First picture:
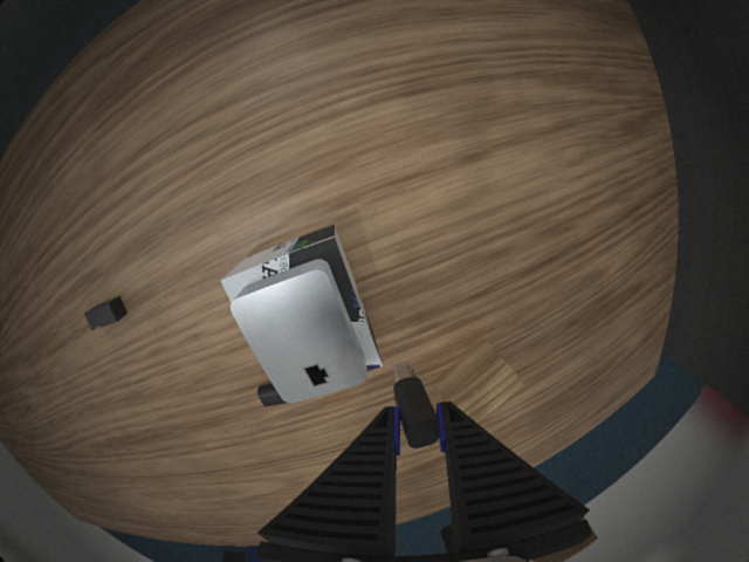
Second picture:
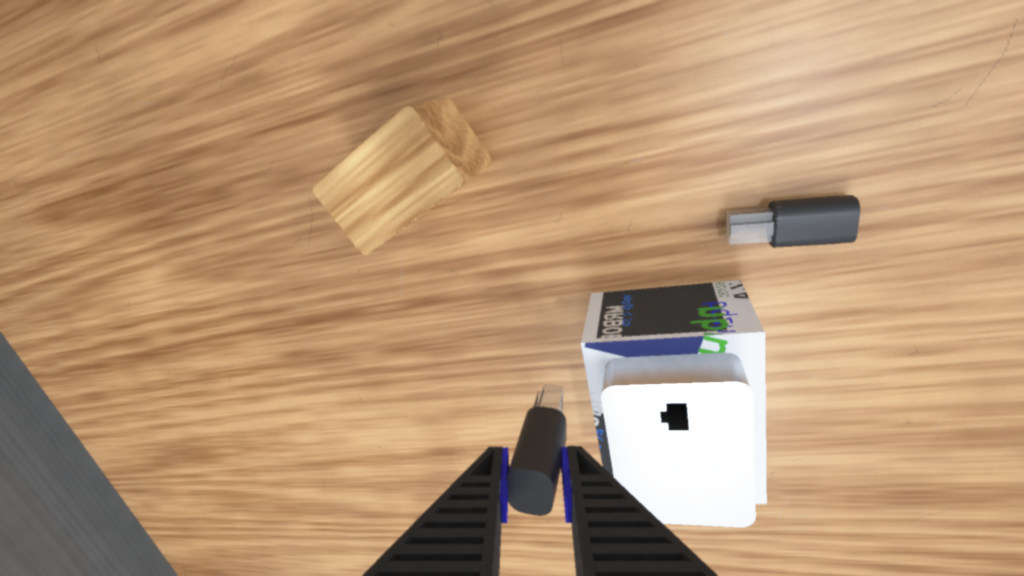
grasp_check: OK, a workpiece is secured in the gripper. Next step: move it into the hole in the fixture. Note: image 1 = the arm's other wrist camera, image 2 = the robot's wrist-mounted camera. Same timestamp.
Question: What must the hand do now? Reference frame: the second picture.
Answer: Twist the workpiece 10° counterclockwise, as seen from its tail end. Move the workpiece 41.7 mm right and 4.1 mm to the far side. Then slide it straight in.
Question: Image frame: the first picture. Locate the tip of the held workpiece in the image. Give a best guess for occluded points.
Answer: (400, 371)
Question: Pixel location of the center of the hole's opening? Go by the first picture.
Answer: (315, 375)
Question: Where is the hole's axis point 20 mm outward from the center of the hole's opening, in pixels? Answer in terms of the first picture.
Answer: (314, 402)
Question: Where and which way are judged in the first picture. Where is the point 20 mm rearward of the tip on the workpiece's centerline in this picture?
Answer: (410, 398)
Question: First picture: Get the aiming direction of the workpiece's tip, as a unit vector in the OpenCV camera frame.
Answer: [-0.14, -0.32, 0.94]
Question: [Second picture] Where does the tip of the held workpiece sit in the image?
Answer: (553, 398)
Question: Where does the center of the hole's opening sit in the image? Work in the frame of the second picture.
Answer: (677, 416)
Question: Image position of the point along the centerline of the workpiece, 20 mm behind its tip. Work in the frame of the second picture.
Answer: (543, 437)
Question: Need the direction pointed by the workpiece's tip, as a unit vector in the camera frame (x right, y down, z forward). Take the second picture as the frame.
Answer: [0.23, -0.41, 0.88]
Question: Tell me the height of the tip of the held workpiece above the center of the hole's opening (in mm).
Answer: 3.4
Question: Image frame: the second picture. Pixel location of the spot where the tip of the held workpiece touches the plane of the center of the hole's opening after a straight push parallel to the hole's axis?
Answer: (555, 392)
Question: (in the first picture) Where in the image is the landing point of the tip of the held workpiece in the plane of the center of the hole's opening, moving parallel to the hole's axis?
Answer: (399, 367)
